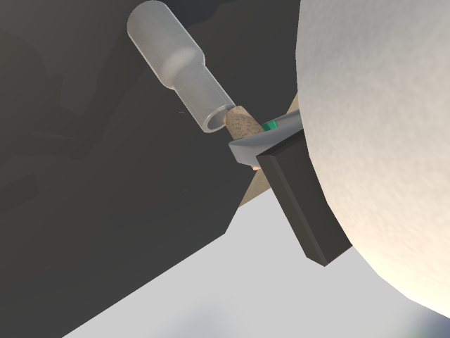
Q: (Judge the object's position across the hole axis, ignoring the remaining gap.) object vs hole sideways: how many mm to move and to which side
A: 8 mm, left
